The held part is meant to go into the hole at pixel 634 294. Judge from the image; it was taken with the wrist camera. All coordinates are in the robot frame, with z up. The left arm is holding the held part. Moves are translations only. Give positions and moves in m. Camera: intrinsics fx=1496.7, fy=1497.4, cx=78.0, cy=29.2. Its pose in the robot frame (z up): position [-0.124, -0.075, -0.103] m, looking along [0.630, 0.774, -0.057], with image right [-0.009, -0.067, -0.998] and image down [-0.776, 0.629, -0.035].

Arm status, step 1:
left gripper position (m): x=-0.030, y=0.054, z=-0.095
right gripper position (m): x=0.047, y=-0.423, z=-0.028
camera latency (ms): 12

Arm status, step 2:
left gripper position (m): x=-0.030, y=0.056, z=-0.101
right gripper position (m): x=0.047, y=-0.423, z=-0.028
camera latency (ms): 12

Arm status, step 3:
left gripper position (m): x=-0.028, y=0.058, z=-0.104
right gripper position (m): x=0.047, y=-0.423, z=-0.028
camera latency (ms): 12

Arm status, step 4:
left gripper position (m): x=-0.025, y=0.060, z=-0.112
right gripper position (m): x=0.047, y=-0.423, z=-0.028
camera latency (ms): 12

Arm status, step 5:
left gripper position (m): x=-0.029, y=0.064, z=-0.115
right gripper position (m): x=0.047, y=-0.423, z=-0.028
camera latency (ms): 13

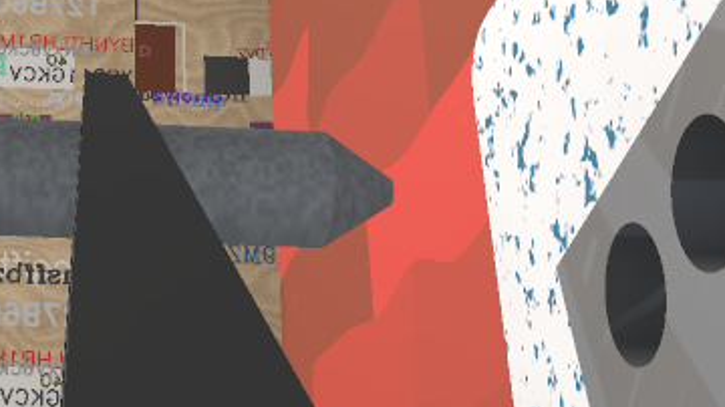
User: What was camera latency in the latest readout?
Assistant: 13 ms

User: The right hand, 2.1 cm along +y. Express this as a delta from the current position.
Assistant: x=0.000, y=0.021, z=0.000
